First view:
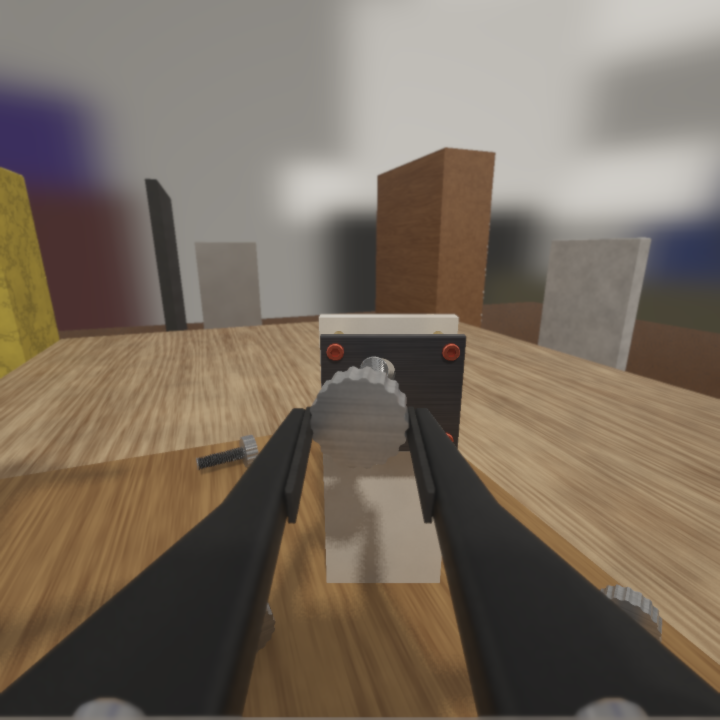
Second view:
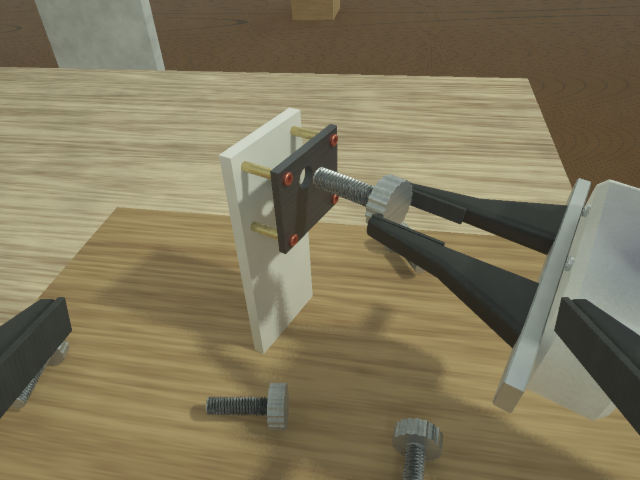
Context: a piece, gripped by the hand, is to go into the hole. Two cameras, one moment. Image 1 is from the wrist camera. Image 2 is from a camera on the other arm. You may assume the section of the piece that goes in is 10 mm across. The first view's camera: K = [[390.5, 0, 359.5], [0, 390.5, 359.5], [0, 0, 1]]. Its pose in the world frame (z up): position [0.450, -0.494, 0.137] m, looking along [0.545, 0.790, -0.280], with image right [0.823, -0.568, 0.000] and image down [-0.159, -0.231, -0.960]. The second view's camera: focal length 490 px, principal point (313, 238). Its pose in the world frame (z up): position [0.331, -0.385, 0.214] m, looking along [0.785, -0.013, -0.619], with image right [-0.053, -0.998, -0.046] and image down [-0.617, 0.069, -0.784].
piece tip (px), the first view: (374, 369)
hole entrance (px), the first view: (379, 373)
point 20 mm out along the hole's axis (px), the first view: (382, 393)
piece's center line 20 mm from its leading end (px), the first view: (367, 391)
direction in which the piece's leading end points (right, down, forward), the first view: [0.13, -0.29, 0.95]
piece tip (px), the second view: (318, 176)
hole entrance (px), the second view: (306, 177)
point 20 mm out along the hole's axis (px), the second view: (342, 188)
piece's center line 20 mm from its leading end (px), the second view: (354, 190)
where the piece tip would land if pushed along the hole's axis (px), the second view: (303, 172)
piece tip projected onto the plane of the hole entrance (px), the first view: (373, 362)
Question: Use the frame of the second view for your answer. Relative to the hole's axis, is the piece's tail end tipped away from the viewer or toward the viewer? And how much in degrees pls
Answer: 6° toward
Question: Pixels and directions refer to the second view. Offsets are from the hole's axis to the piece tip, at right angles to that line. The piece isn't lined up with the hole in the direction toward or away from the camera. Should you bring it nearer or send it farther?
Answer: Farther
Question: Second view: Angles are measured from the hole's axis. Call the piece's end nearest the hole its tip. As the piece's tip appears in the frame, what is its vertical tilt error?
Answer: Tip tilted up
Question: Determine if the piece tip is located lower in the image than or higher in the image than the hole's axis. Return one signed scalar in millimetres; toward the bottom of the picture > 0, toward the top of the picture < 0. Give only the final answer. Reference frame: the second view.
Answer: -2
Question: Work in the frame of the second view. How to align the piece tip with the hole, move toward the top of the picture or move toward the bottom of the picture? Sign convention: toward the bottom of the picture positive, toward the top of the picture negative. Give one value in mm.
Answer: 2
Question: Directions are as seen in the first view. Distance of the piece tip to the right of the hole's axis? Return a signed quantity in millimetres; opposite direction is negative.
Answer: -2
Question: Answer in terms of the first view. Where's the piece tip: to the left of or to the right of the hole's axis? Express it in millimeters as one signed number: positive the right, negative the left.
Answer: -2
